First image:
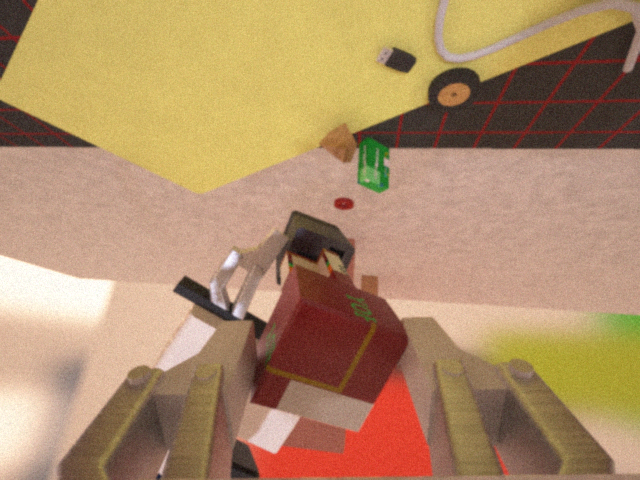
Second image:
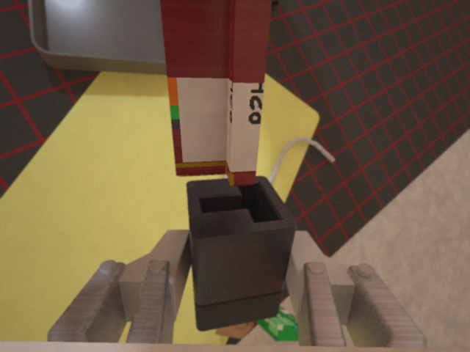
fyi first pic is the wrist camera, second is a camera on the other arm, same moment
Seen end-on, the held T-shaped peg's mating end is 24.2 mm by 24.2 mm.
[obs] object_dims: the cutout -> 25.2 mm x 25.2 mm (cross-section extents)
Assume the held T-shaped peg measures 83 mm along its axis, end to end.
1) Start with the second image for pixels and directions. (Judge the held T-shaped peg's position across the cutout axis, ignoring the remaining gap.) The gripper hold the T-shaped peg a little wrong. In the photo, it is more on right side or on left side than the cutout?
Left side

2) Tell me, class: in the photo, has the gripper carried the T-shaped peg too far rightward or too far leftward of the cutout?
It has carried it too far leftward.

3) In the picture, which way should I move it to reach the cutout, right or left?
right

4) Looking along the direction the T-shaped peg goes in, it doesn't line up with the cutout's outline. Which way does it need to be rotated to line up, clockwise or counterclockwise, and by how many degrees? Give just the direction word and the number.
counterclockwise 2.4

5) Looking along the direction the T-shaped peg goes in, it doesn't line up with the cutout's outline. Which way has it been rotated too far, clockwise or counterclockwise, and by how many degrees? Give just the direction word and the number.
clockwise 2.4

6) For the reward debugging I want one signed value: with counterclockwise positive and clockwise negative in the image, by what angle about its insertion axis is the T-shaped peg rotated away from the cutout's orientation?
-2.4°
